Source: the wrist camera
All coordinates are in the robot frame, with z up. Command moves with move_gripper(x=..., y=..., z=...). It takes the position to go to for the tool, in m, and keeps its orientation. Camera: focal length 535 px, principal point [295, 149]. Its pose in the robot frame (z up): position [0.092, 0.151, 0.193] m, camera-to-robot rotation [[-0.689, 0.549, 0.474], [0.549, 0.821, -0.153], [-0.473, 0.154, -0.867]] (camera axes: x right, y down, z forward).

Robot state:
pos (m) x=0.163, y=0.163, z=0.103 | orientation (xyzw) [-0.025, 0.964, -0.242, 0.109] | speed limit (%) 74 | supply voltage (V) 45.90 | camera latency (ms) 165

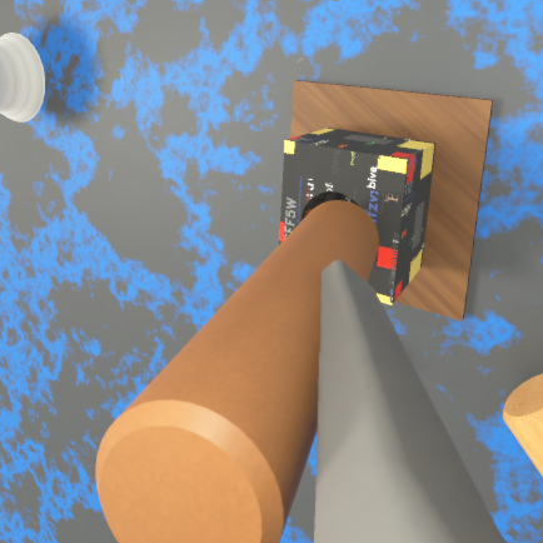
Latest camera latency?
165 ms
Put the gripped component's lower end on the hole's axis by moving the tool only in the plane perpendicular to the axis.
move_gripper(x=0.168, y=0.160, z=0.103)
